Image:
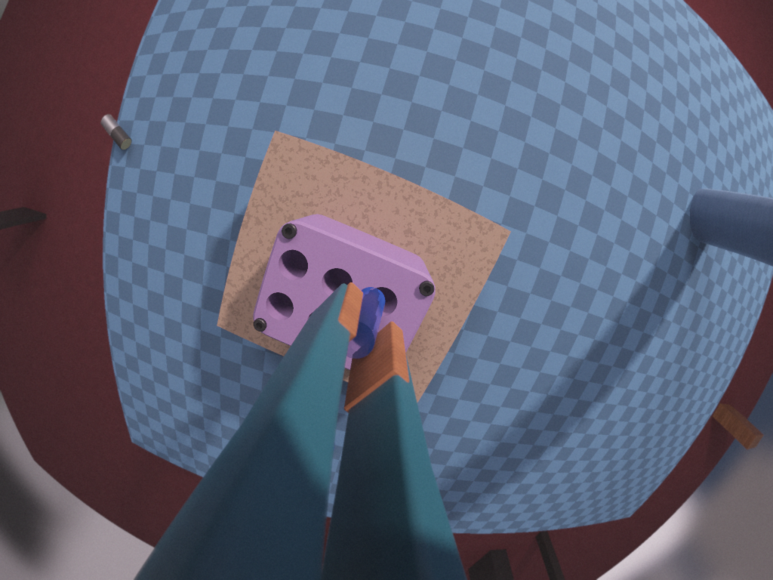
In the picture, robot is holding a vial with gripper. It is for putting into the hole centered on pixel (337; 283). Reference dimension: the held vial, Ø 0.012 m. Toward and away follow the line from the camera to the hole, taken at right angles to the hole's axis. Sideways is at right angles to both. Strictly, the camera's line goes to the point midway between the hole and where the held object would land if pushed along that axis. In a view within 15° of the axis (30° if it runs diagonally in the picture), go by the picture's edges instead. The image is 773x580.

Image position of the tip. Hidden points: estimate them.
[371, 300]

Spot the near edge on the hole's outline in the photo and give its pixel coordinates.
[342, 269]

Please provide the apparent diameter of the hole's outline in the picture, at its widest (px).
31 px

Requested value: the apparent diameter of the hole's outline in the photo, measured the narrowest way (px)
30 px

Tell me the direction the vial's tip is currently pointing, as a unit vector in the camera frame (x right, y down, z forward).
[0.08, -0.25, 0.96]

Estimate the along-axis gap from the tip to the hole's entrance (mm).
10 mm

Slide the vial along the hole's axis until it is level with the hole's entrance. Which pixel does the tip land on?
[372, 293]

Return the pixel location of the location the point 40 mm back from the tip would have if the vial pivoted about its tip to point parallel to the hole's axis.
[363, 344]

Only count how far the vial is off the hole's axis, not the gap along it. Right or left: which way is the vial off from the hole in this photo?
It's off to the right.

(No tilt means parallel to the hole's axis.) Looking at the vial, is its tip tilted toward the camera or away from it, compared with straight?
away

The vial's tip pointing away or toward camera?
away
